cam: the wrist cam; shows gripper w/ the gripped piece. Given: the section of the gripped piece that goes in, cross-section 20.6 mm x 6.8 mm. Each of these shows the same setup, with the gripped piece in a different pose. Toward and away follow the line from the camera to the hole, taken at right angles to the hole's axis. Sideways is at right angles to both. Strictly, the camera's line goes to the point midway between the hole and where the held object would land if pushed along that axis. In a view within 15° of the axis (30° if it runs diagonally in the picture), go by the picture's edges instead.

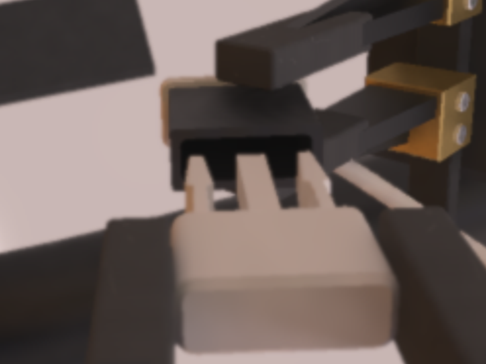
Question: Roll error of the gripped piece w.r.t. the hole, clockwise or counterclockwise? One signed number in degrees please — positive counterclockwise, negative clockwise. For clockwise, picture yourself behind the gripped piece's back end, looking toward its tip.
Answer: 0.0
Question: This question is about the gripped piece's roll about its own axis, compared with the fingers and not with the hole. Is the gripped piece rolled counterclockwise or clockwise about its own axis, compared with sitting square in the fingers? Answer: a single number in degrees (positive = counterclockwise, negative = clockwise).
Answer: 0.0
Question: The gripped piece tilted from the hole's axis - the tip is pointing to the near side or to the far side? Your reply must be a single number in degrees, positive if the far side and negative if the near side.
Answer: 0.0
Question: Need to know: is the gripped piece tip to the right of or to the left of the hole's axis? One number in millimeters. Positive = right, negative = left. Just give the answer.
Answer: 0
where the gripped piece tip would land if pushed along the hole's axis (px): (246, 158)
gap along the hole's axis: 7 mm

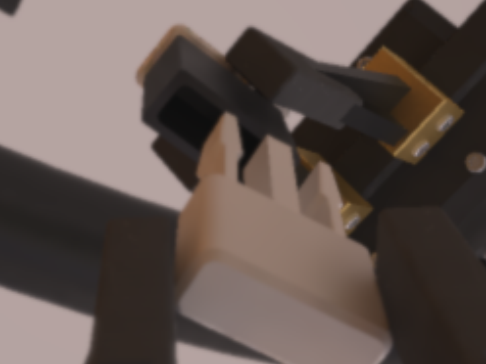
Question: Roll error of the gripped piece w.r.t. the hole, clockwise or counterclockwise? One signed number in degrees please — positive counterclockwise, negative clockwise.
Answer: 9.6
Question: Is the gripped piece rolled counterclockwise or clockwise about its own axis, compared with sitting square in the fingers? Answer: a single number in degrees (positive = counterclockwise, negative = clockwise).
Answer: -30.4
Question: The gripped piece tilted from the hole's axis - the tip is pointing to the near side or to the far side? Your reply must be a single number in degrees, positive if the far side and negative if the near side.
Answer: -4.6
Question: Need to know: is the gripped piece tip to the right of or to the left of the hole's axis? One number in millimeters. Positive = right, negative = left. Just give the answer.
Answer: 6
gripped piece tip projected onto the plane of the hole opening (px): (263, 144)
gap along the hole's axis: 5 mm

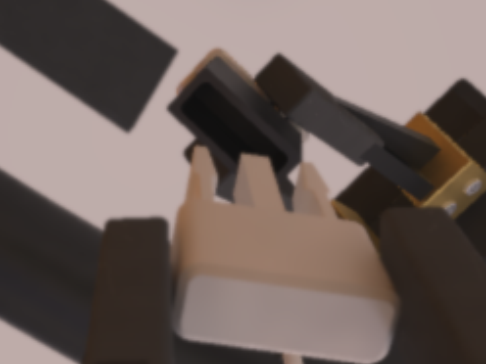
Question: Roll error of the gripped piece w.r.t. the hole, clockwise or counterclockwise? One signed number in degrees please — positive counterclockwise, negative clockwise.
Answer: 32.8
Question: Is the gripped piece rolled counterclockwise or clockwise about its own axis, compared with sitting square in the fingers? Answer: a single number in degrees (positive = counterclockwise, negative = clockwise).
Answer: -11.3
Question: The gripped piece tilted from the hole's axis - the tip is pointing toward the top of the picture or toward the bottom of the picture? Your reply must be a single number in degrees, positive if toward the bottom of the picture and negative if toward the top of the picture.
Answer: -9.4
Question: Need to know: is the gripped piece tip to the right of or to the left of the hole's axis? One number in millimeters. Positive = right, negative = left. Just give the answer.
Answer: 4
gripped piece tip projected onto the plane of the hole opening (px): (257, 144)
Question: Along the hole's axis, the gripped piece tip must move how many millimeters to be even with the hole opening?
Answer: Can't tell exactly when looking along the axis: about 16 to 33 mm. A look from the side would help.

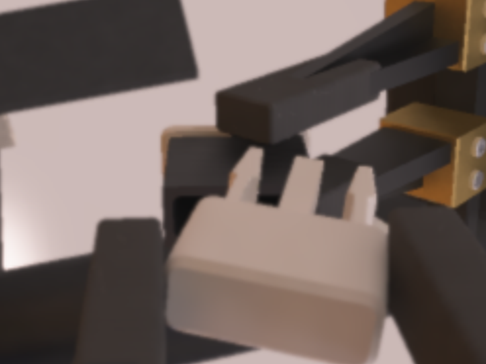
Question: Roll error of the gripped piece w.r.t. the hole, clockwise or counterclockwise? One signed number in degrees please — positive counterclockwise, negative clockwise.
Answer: -6.9
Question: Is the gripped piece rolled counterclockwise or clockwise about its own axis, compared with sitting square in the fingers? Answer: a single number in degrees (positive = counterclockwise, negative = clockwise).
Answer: -7.0
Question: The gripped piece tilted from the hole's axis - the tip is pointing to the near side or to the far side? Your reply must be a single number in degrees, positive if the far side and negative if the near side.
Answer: 2.4
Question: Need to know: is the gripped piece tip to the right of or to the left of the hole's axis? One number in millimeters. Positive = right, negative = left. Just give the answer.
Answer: 11
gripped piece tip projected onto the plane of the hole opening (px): (305, 171)
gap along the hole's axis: 3 mm

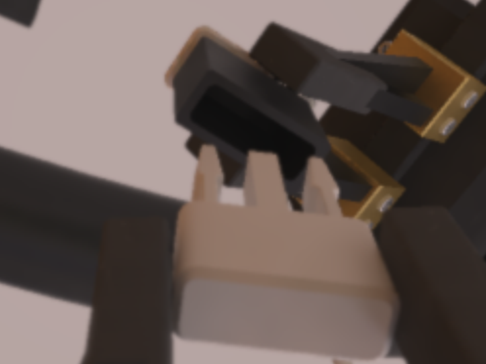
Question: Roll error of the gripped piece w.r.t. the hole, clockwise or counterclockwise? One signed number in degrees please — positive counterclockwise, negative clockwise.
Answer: 26.7
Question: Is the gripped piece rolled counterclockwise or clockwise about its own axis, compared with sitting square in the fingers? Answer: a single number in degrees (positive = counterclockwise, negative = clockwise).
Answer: -8.6
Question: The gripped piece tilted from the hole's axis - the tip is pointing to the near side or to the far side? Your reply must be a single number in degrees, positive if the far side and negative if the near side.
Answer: -0.2
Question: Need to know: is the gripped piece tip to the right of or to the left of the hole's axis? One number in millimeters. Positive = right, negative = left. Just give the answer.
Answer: -1
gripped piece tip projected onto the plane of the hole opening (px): (252, 147)
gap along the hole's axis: 11 mm

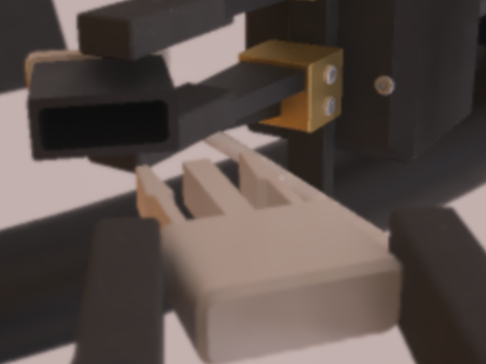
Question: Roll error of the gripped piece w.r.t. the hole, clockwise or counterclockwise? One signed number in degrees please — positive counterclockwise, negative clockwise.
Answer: 0.0
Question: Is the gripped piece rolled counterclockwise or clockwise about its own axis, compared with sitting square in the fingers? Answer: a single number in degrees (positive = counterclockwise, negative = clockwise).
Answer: 0.0
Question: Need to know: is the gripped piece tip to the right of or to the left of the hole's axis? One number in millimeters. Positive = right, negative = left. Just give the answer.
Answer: 12
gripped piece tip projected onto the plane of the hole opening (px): (184, 148)
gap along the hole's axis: 13 mm

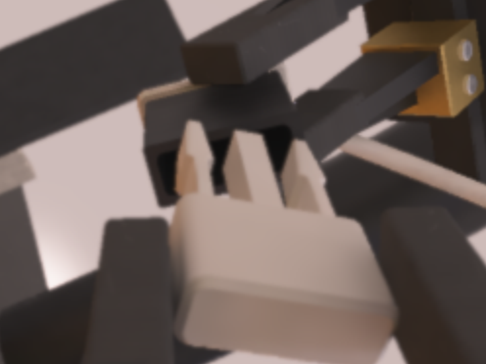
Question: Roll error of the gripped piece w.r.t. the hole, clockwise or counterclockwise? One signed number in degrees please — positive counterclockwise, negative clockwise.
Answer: -27.0
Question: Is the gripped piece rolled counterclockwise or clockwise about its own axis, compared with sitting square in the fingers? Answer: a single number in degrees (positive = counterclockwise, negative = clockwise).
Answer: -15.1
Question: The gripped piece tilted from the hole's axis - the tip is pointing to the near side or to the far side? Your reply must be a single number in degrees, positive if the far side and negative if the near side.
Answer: -8.2
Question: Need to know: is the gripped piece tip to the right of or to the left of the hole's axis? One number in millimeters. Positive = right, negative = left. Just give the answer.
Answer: 3
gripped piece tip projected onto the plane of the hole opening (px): (240, 146)
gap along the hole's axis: 2 mm

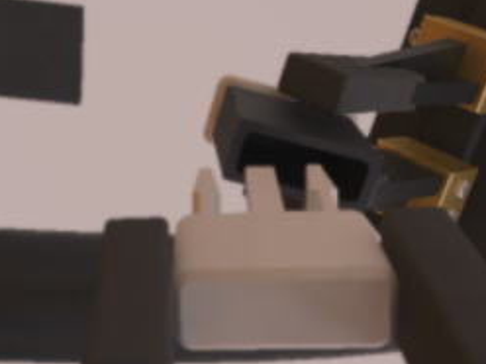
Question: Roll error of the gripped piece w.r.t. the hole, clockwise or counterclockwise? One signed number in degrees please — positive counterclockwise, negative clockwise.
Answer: 18.1
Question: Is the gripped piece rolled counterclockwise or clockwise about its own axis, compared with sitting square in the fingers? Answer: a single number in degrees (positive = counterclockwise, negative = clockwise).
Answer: 0.0
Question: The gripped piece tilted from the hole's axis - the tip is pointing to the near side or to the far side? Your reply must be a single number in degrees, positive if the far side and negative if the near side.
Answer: 2.2
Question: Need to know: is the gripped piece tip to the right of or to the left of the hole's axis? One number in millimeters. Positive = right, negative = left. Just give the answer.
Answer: -8
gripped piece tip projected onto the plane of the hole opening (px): (253, 170)
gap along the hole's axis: 8 mm
